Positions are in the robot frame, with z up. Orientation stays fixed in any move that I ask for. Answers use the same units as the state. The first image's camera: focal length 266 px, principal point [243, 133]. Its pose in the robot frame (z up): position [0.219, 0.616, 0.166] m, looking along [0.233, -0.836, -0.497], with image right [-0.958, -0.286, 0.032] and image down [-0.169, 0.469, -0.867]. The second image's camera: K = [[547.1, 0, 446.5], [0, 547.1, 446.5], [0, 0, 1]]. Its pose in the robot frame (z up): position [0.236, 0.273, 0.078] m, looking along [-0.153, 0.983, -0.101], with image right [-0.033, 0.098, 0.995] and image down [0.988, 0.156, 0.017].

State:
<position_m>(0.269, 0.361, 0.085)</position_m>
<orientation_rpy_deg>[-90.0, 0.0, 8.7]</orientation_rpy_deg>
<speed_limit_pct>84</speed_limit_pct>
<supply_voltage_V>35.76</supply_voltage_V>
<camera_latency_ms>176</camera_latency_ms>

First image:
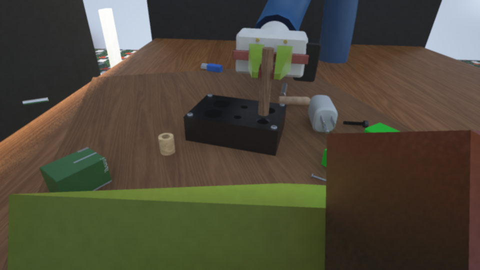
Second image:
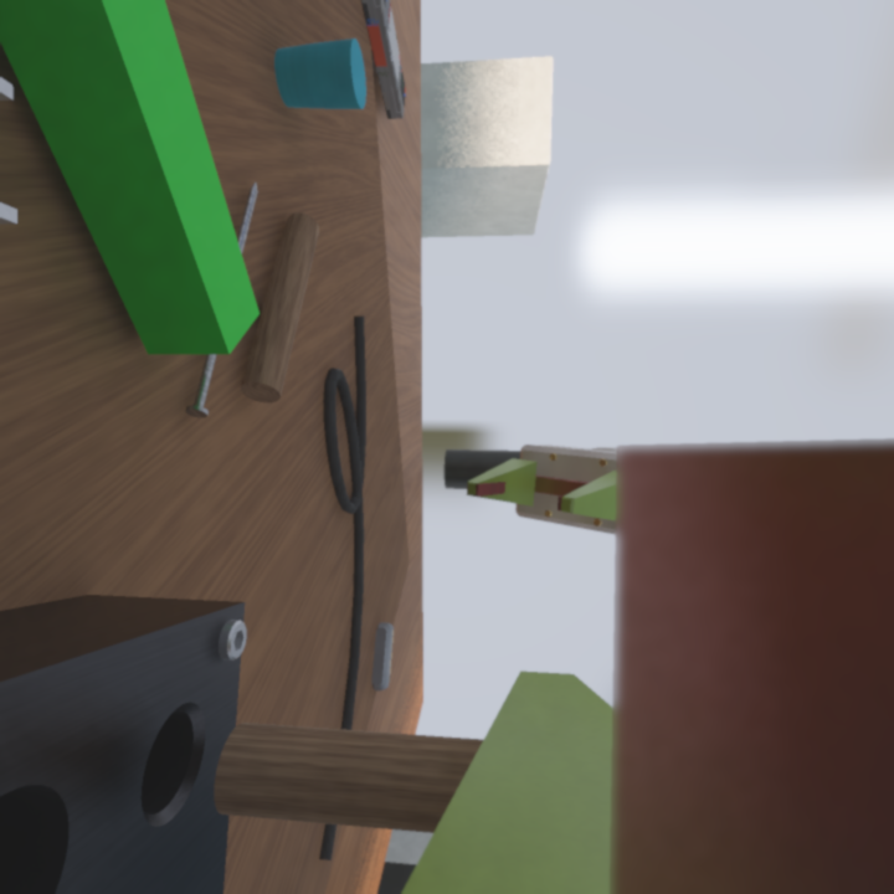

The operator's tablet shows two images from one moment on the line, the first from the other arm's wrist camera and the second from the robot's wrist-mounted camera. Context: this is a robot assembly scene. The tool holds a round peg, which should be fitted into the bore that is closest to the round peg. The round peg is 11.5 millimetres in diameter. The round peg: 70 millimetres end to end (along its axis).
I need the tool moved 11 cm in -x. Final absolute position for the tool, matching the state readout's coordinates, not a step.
(0.159, 0.361, 0.085)
